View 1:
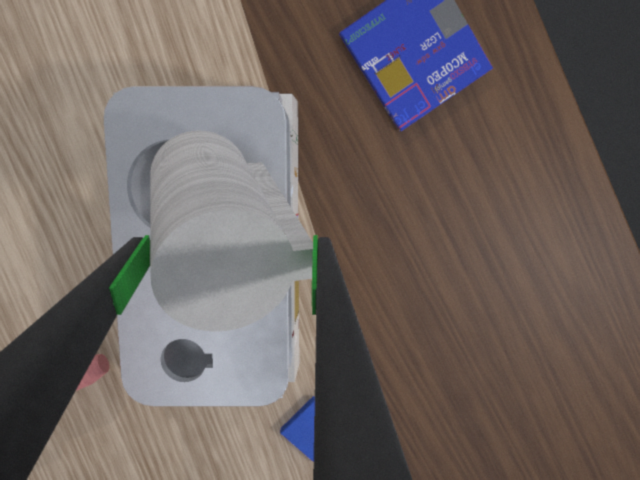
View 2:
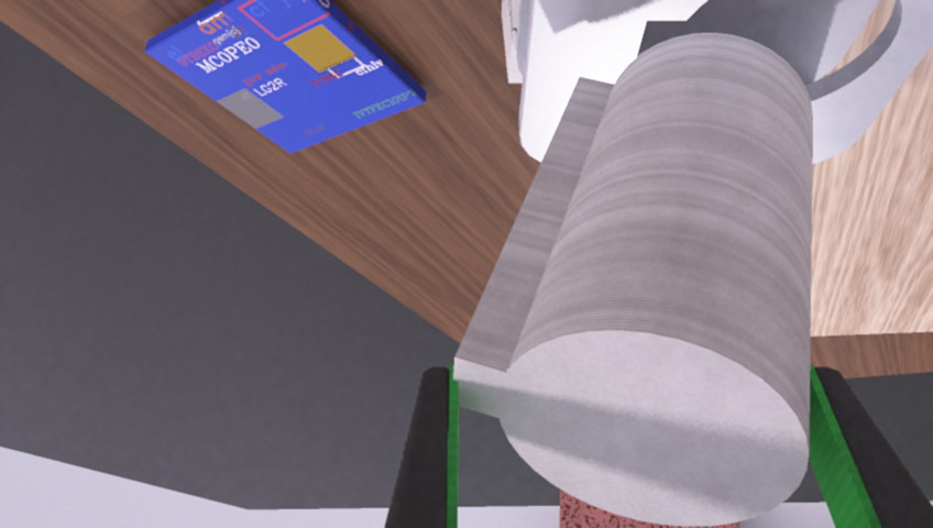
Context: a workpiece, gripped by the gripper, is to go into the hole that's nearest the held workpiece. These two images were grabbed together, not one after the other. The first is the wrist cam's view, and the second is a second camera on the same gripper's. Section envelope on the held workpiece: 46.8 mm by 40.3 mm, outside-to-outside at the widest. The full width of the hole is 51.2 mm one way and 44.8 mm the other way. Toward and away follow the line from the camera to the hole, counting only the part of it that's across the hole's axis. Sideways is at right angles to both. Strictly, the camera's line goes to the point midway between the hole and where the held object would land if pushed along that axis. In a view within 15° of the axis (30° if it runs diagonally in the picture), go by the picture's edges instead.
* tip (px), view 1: [200, 177]
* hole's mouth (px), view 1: [175, 188]
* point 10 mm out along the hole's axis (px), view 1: [168, 189]
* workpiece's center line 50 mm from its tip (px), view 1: [214, 230]
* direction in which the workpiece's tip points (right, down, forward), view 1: [-0.31, -0.46, 0.83]
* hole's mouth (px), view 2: [780, 46]
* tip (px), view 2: [703, 126]
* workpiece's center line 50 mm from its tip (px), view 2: [671, 294]
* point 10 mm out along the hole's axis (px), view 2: [788, 85]
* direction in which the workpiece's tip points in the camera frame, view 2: [0.31, -0.65, 0.69]
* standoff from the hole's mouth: 16 mm
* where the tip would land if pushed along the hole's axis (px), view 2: [693, 64]
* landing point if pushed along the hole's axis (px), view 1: [210, 176]
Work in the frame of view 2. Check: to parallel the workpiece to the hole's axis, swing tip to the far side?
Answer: no
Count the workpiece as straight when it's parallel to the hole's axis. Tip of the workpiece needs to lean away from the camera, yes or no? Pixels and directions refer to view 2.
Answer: No
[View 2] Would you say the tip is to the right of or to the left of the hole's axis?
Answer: left
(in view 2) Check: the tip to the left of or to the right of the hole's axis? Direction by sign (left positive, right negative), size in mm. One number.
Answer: 17
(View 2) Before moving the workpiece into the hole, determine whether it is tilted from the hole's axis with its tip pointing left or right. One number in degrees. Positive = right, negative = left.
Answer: 8.7
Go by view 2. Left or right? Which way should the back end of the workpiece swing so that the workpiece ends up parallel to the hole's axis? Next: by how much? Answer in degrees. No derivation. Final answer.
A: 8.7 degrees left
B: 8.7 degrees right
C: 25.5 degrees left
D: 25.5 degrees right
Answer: B
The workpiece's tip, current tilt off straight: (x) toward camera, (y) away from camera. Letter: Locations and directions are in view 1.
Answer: y
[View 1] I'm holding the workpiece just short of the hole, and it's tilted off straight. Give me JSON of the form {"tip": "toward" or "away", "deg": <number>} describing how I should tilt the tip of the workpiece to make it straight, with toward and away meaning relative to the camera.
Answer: {"tip": "toward", "deg": 17.5}
